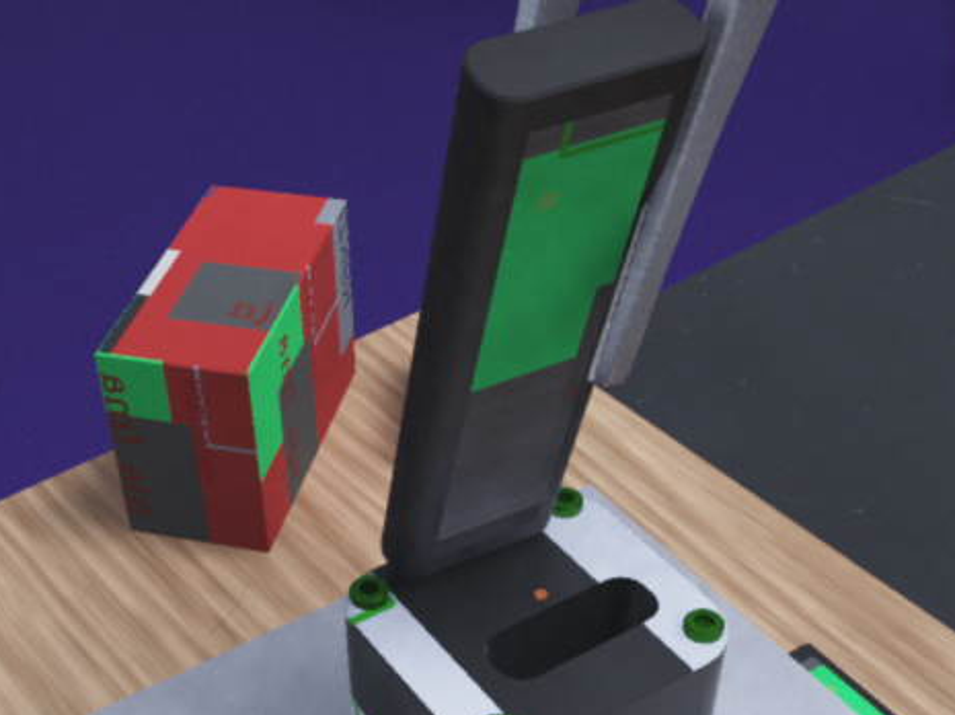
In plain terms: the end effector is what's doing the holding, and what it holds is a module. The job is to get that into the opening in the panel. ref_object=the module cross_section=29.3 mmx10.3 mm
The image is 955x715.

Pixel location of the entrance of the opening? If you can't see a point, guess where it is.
(572, 626)
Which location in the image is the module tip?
(465, 532)
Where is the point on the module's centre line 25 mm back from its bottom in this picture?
(490, 435)
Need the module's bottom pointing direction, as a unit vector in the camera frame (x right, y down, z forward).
[-0.10, 0.52, 0.85]
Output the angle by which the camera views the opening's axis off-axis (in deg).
44.7
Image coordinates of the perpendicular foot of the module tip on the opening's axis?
(574, 613)
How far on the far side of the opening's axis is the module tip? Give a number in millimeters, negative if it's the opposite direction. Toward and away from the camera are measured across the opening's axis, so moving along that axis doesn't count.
17
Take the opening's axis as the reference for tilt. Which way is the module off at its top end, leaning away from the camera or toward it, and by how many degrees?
Toward the camera, 12.8°
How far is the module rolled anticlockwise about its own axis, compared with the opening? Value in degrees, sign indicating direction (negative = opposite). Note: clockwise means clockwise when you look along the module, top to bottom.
-4.8
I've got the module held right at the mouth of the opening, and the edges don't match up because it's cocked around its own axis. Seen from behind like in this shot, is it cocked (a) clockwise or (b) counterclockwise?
a
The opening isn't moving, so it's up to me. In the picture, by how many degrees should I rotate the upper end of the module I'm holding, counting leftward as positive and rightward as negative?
8.6°
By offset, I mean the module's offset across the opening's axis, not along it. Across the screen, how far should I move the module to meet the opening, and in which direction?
17 mm to the right
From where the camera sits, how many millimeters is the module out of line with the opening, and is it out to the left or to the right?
17 mm, to the left
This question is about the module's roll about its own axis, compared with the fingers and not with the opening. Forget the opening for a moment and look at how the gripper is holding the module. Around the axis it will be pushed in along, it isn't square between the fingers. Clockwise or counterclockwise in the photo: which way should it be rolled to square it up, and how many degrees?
counterclockwise, 22.6 degrees
